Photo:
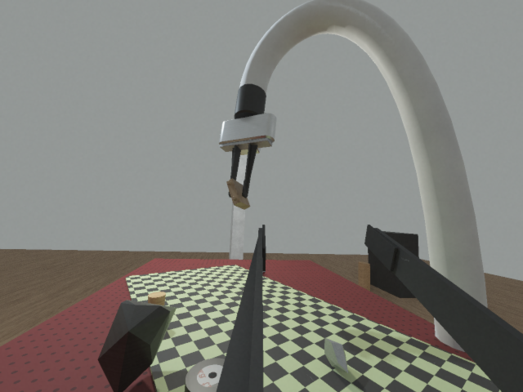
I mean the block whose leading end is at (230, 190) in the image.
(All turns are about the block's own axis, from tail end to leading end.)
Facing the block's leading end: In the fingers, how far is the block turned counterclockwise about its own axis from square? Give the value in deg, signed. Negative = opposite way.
28

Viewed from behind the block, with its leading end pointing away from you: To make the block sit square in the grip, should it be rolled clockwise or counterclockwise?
counterclockwise

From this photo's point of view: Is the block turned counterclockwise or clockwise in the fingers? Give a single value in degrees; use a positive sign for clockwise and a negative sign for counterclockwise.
-28

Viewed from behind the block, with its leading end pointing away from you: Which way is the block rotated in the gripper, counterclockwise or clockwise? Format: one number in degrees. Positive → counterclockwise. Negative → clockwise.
-28
